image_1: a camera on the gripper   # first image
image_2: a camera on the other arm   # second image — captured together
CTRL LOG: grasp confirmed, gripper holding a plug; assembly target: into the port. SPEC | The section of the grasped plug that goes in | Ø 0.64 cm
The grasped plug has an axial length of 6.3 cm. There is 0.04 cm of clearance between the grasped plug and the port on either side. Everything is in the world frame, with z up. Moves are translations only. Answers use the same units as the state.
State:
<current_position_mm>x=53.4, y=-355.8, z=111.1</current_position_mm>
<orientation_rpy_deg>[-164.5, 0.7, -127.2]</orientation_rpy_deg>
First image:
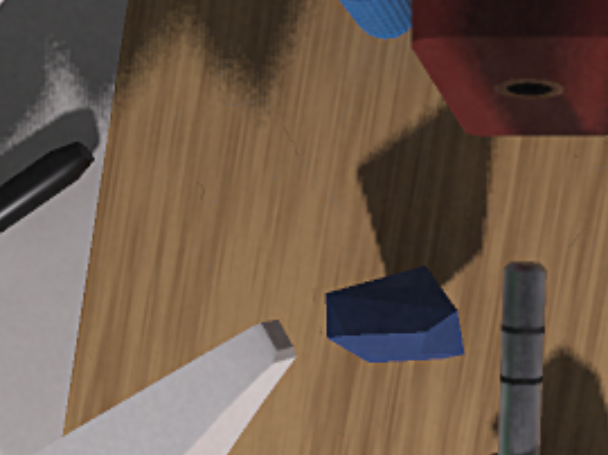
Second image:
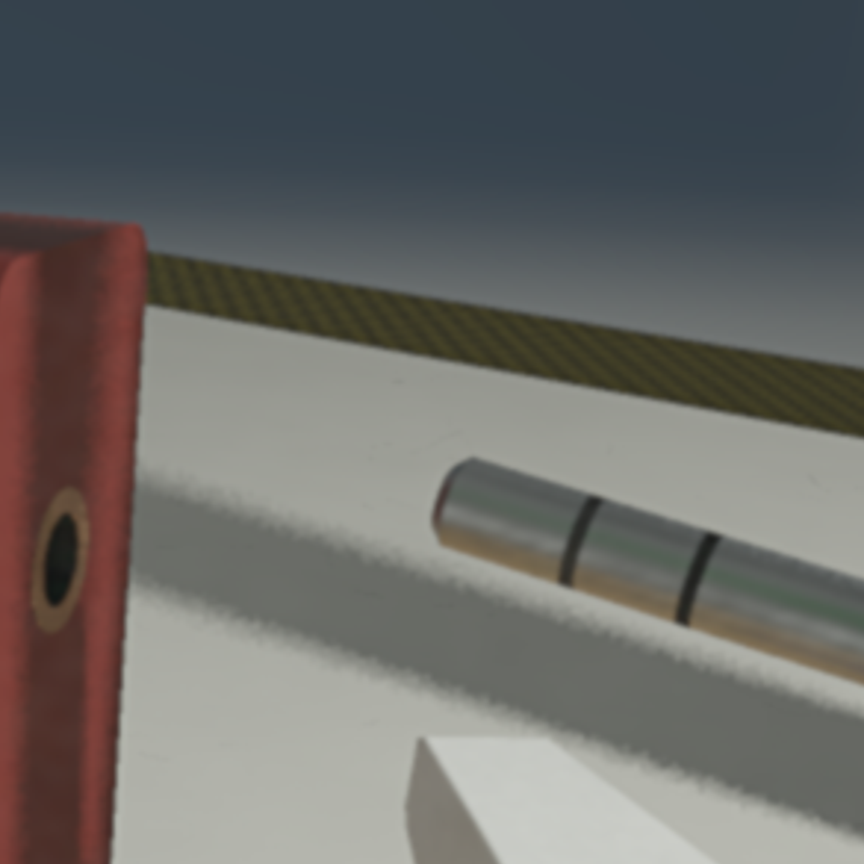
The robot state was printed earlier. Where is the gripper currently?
x=53.4, y=-355.8, z=111.1

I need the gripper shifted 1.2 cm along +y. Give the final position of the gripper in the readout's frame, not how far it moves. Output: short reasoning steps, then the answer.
Now at x=53.4, y=-355.8, z=111.1
Move by x=0.0, y=12.0, z=0.0
x: 53.4 + 0.0 = 53.4
y: -355.8 + 12.0 = -343.8
z: 111.1 + 0.0 = 111.1
So: x=53.4, y=-343.8, z=111.1
